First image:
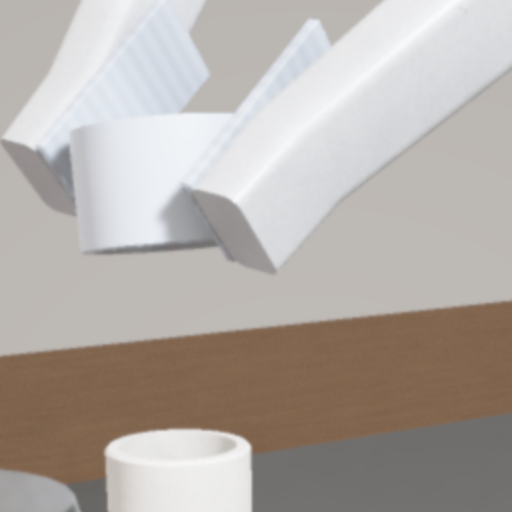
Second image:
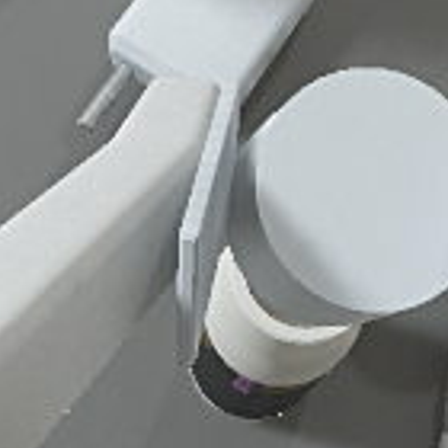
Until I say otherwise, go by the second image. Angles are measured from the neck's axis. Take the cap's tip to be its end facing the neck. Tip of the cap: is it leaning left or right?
Left.
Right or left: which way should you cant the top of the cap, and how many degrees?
Left, 8 degrees
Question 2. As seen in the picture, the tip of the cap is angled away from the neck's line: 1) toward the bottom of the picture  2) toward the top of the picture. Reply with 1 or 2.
2
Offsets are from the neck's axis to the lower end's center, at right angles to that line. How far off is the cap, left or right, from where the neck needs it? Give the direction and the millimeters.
0.7 mm left
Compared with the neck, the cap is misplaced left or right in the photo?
Left
